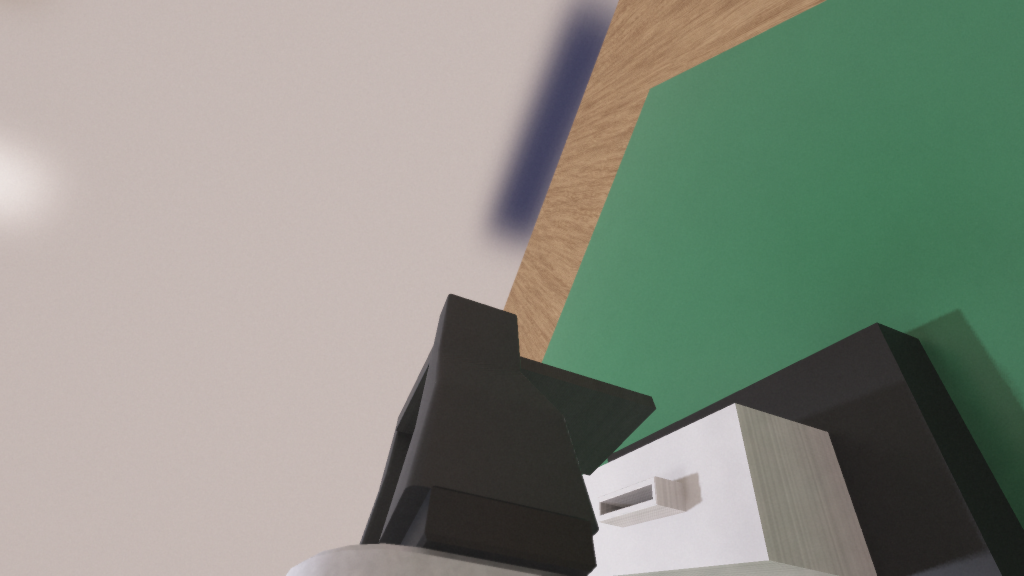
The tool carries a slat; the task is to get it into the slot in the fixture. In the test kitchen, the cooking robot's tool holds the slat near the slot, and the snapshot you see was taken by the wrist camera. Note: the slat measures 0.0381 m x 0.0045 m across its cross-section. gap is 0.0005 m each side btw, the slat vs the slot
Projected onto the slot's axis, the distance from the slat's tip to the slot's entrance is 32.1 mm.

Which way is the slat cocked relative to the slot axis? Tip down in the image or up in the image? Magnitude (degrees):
up, 1 deg

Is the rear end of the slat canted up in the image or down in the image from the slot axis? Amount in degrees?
down, 1 deg

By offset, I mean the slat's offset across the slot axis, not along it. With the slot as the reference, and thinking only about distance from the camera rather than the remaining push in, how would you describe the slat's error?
Closer to the camera than the target

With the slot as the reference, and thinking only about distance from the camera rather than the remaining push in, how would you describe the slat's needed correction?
Further from the camera

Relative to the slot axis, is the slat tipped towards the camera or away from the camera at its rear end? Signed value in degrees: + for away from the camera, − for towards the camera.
-4

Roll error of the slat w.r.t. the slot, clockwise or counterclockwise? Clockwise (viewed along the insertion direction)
counterclockwise
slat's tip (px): (619, 438)
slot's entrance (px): (623, 500)
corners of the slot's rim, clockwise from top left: (599, 502), (651, 483), (652, 498), (599, 515)
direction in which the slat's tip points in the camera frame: [0.90, 0.32, 0.28]
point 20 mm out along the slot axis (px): (580, 490)
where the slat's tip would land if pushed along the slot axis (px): (702, 461)
